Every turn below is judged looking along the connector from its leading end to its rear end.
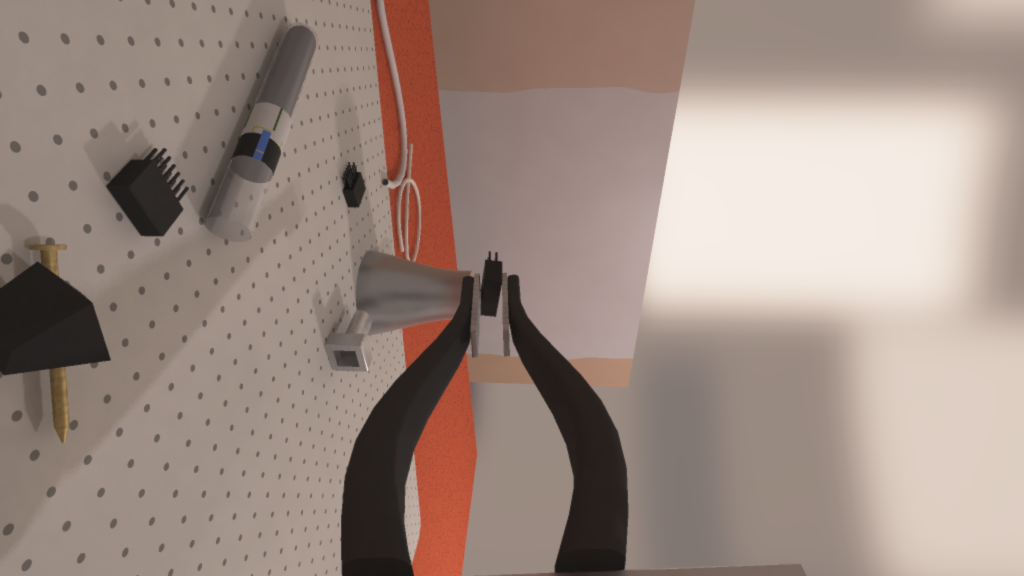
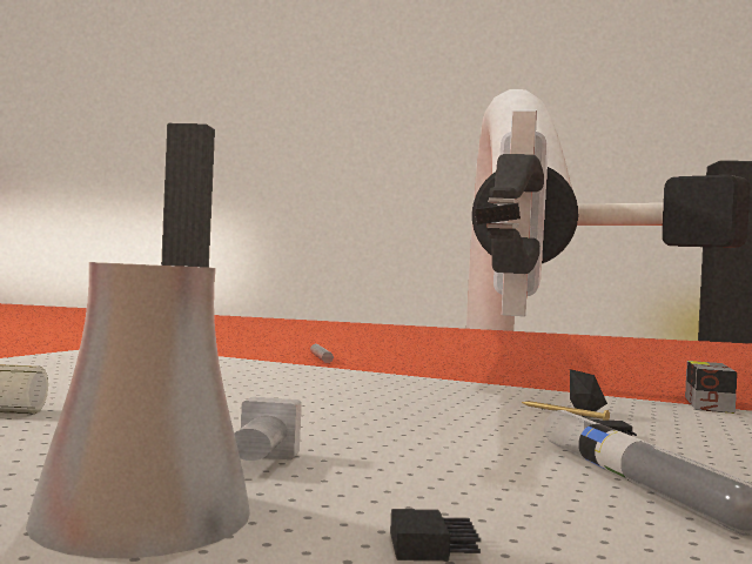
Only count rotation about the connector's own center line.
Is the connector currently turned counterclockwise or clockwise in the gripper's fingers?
counterclockwise

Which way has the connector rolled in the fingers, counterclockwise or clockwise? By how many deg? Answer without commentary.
counterclockwise, 10.0 degrees
